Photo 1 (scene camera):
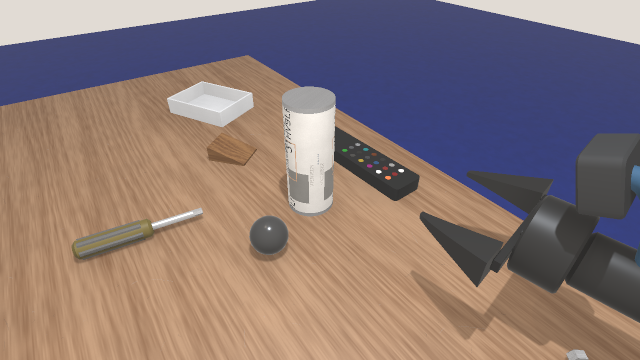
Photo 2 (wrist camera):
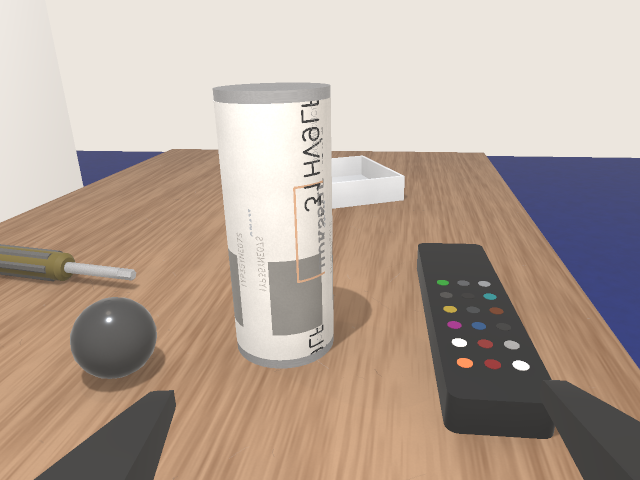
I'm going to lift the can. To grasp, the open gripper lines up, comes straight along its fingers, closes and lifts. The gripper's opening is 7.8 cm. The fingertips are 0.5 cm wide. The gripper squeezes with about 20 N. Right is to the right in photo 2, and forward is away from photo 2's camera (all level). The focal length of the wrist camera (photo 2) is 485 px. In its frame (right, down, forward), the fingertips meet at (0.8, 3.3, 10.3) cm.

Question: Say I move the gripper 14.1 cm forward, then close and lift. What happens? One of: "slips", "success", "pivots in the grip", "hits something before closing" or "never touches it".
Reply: hits something before closing

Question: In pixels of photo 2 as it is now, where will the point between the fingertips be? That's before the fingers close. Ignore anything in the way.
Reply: (336, 200)

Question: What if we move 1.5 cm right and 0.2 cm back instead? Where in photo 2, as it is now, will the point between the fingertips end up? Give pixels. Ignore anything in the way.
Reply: (429, 397)

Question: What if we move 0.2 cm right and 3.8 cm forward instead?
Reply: (354, 304)

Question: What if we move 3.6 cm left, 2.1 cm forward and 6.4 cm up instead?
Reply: (179, 74)

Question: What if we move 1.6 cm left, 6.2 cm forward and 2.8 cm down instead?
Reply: (298, 341)
